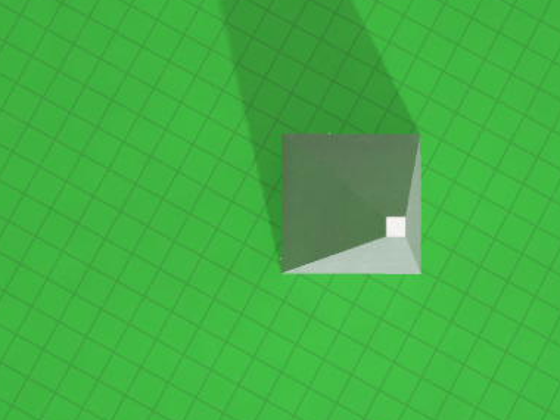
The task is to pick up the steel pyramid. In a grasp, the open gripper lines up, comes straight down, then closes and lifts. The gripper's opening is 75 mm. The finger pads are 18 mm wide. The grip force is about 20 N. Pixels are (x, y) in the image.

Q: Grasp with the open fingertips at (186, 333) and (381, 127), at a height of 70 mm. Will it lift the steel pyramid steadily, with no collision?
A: No
